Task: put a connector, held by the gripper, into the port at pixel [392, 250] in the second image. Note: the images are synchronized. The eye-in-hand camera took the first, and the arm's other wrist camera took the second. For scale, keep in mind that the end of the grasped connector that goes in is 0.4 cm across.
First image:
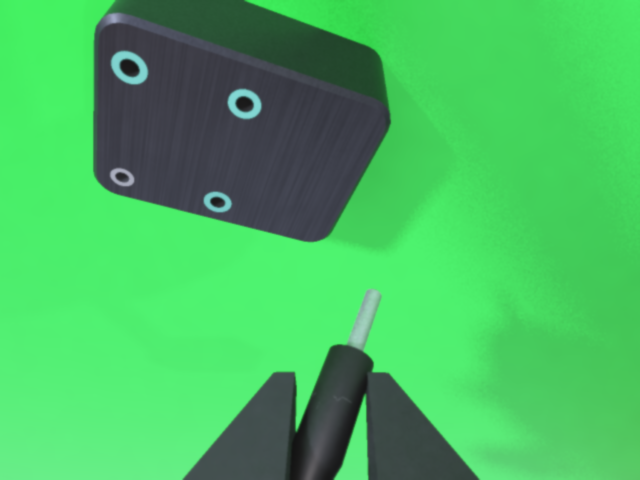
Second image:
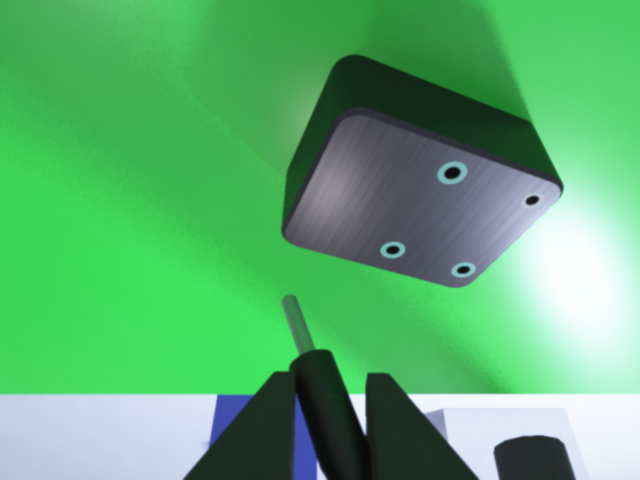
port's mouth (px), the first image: (244, 104)
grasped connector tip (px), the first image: (374, 292)
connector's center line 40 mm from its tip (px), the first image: (314, 461)
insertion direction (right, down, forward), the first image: [0.01, -0.74, 0.67]
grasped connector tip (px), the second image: (287, 298)
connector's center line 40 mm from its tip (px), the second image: (347, 464)
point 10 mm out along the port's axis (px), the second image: (395, 273)
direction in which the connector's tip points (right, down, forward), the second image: [-0.32, -0.69, 0.65]
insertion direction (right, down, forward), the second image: [0.01, -0.74, 0.67]
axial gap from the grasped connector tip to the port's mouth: 39.1 mm
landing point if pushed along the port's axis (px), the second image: (295, 189)
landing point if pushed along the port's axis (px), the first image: (366, 183)
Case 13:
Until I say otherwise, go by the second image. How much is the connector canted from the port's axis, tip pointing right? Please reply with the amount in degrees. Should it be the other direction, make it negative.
-20
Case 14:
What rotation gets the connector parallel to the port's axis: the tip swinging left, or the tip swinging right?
right
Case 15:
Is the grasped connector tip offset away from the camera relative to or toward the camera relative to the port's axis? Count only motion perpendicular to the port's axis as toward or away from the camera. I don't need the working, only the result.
toward
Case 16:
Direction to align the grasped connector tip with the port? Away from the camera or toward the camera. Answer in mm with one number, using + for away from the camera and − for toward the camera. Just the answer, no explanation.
+28.7
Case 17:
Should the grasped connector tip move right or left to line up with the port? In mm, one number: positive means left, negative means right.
-29.8
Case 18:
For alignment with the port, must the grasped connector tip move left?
no
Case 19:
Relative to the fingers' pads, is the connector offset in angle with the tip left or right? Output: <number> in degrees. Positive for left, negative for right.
+20
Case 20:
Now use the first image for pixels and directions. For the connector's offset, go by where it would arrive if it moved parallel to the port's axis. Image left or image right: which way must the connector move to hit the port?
Image left
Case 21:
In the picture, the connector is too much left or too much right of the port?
Too much right
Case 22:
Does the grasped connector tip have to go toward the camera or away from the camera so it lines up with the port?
toward
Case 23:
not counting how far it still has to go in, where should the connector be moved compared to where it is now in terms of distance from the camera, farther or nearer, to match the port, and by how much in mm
nearer, 23.9 mm
